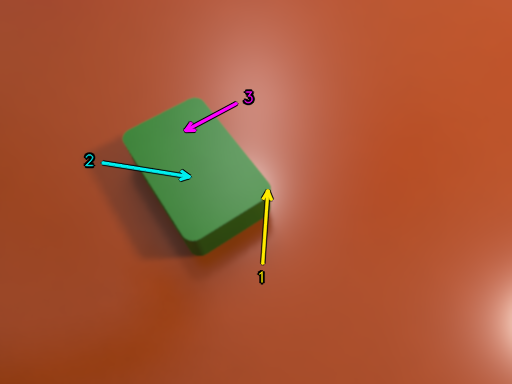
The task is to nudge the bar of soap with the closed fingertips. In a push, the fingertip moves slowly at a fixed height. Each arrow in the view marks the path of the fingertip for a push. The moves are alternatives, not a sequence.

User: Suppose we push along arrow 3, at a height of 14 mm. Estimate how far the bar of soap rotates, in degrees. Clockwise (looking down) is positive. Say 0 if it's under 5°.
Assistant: -22

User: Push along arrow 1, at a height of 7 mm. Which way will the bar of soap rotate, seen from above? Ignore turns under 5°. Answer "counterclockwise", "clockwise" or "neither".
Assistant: counterclockwise
